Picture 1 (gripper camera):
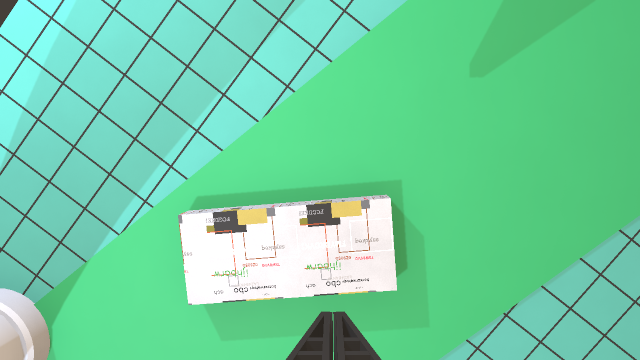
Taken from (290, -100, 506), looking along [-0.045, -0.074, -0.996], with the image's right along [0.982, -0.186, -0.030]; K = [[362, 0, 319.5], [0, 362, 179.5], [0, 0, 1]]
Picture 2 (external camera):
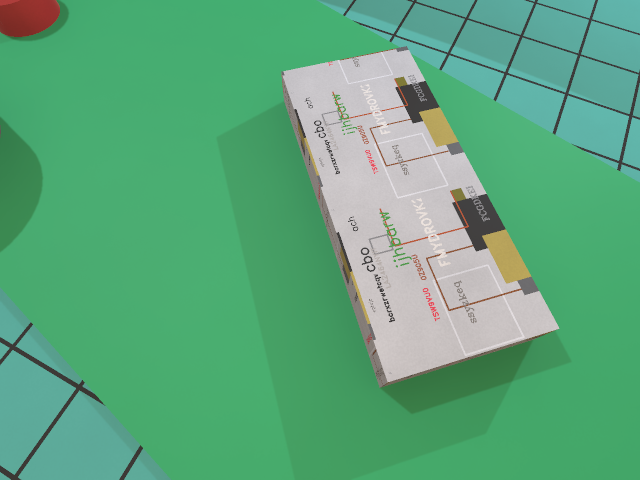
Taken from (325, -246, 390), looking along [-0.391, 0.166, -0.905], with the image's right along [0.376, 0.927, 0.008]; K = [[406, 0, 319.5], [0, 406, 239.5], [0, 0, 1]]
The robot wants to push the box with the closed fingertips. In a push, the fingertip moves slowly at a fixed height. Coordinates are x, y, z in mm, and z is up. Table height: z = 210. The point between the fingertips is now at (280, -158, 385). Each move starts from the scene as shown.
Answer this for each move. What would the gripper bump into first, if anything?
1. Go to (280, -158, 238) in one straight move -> Nothing
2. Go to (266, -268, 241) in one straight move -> Nothing
